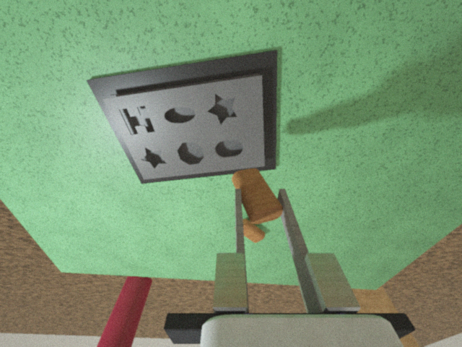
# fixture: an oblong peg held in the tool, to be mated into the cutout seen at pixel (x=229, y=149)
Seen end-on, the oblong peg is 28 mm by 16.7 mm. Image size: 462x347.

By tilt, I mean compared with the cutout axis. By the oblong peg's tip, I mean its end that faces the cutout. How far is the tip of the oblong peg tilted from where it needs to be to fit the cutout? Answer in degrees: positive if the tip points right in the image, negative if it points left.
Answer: -16.1°

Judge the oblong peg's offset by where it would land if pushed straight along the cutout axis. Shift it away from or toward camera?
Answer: Toward

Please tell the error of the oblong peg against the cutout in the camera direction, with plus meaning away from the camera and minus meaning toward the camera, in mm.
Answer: +4.5 mm

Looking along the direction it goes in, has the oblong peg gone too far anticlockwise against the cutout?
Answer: No

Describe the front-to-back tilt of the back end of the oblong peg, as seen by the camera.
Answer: Leaning away from the camera

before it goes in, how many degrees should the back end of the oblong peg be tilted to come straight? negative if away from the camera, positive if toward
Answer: +4.9°

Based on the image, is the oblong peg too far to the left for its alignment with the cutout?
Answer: No
